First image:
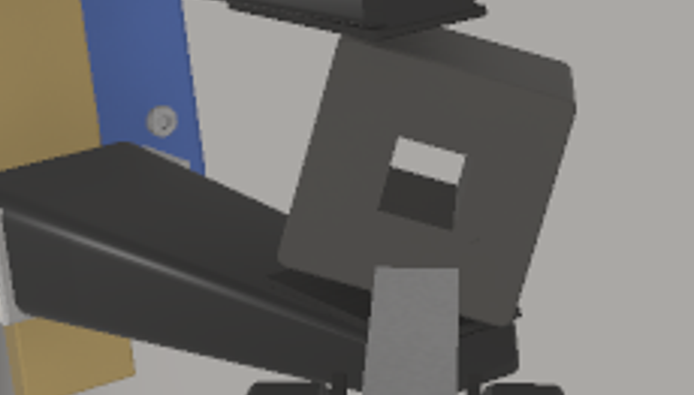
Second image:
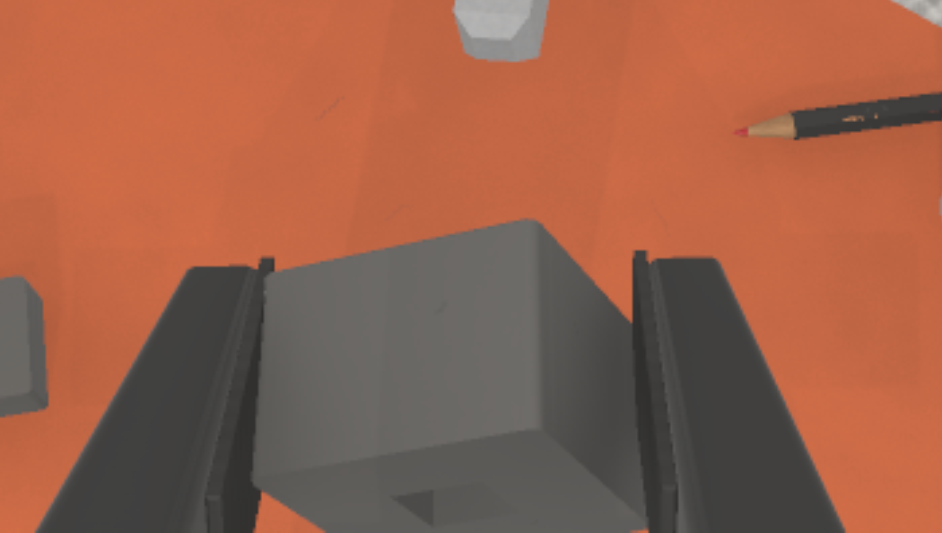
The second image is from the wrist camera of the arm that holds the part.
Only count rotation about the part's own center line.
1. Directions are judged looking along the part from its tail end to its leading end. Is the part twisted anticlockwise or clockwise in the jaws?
anticlockwise
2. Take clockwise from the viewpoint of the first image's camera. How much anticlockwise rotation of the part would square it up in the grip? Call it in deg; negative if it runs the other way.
22.5
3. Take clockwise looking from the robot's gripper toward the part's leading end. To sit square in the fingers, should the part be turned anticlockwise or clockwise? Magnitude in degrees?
22.5° clockwise
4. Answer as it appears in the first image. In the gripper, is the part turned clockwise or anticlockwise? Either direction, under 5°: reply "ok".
clockwise
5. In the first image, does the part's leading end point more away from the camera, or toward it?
toward
